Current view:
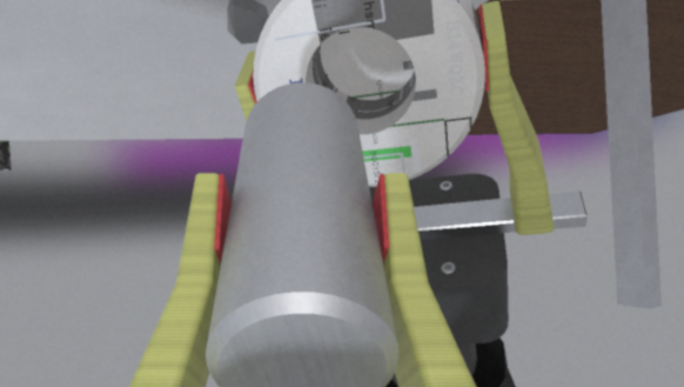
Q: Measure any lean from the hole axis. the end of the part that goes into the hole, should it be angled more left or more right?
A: right
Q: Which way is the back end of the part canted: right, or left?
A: It's canted right.
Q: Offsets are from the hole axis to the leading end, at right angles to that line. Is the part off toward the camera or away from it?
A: away
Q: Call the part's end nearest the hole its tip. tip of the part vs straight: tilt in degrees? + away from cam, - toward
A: +4°
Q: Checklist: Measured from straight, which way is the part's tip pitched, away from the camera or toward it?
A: The tip is pitched 4° away from the camera.
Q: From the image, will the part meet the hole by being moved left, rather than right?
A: No
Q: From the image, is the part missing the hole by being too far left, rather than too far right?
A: Yes
